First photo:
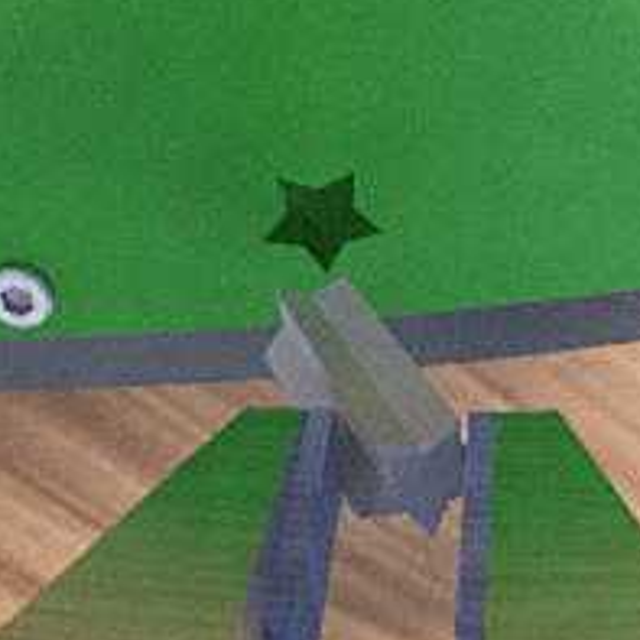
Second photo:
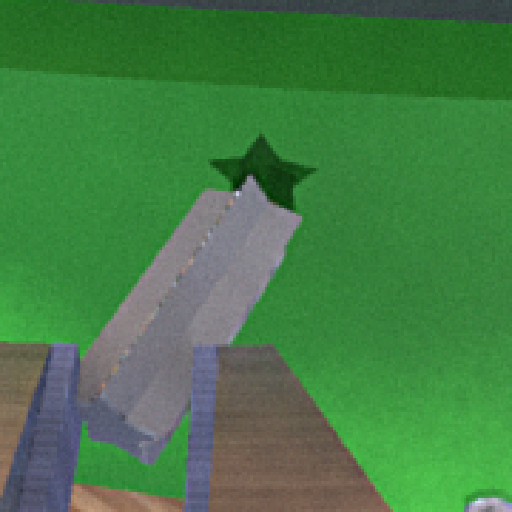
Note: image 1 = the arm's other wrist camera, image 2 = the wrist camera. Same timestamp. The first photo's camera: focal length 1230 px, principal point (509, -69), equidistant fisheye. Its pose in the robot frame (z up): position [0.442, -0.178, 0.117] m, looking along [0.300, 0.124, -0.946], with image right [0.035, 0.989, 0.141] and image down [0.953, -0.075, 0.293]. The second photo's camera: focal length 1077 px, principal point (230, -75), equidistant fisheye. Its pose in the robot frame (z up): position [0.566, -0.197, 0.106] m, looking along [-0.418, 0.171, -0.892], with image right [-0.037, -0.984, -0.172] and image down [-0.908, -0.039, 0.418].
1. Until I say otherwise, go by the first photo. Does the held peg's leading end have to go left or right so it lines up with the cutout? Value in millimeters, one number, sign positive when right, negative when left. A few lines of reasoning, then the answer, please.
Tip at (314, 323), cutout at (320, 220)
Gap along the axis ≈ 10.1 mm
Pushed straight in, it lands at (314, 259)
Its miss has a component of 6.6 px left
Scale that way ≈ 11.11 px/mm
Offset = 6.6 / 11.11 = 0.6 mm
So: +0.6
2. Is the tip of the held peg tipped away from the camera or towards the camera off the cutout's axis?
Away
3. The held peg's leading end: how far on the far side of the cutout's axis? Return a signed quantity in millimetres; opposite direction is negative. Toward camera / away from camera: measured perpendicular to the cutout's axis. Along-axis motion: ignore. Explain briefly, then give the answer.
The first photo: tip at (314, 323), cutout at (320, 220)
The second photo: tip at (255, 212), cutout at (262, 178)
Let g be the gap along the axis, d the offset away from the first photo's camera, and s the offset to the right in the first photo
s ≈ -0.6 mm
In the first photo it looks 8.7 mm out along the axis: 0.51 g + 0.86 d = 8.7
In the second photo it looks 3.1 mm out along the axis: 0.63 g - 0.77 d + 0.08 s = 3.1
Solving: g = 10.1 mm, d = 4.1 mm
So: +4.1
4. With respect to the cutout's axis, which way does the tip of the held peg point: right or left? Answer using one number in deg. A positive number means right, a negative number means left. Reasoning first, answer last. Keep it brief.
Tip at (314, 323)
20 mm back along its center line: (397, 443)
If it were straight, that would be at (317, 484)
The difference has a component of 80.9 px right
At about 14.34 px/mm, that's 80.9 / 14.34 = 5.6 mm
Its back end leans asin(5.6 / 20) = 16° that way, so its tip points left
So: -16
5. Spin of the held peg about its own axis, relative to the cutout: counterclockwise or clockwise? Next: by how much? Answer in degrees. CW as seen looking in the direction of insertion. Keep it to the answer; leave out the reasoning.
0 deg
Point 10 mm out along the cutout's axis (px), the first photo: (321, 281)
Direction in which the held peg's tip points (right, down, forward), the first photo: [-0.42, -0.14, 0.90]
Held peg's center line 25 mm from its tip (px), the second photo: (114, 423)
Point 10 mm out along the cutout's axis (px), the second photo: (246, 244)
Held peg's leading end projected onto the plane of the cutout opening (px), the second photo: (271, 147)
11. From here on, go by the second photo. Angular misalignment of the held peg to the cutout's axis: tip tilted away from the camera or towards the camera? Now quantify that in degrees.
Towards, 10 deg
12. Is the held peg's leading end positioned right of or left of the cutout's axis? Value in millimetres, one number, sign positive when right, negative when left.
+0.2
